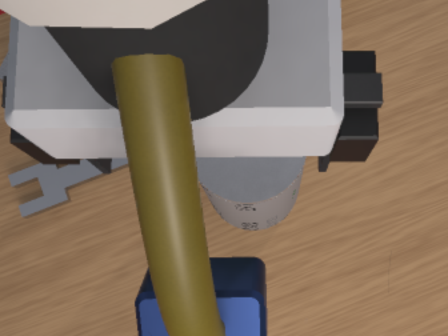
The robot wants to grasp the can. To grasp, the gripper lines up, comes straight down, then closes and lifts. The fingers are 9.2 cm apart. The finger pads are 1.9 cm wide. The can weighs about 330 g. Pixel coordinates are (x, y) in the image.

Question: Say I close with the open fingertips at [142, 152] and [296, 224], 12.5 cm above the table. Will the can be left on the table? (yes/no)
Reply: yes
